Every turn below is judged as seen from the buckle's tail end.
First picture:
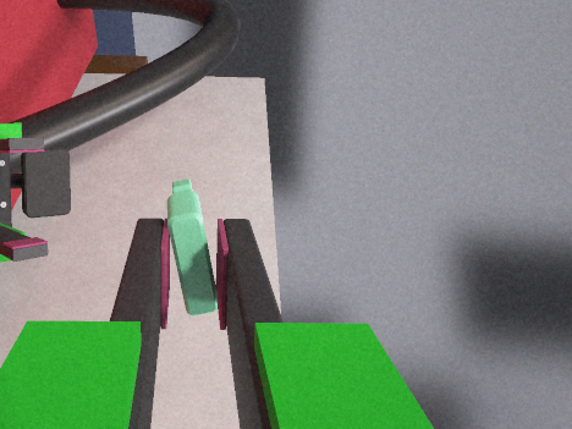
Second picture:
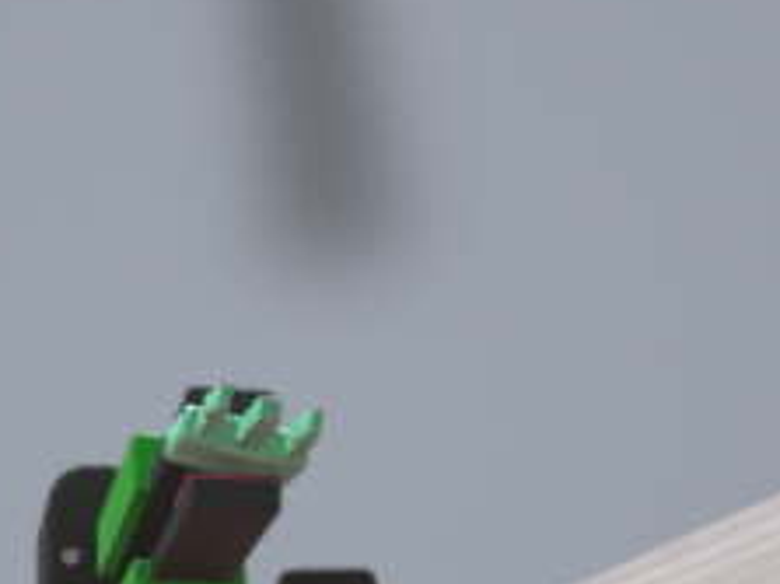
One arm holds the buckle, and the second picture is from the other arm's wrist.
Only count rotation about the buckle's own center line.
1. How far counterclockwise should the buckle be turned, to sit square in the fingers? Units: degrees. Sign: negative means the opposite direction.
-11
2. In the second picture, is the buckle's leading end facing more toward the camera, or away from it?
Toward
